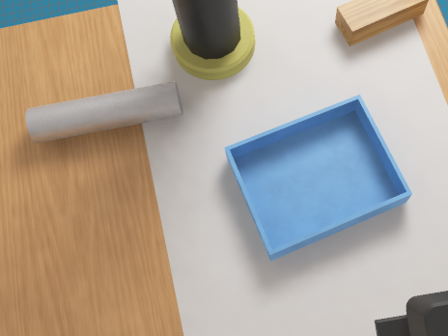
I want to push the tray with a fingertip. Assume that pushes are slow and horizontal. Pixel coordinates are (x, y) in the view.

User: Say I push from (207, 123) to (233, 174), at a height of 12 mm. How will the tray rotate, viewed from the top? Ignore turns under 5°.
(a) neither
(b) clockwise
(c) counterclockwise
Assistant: c
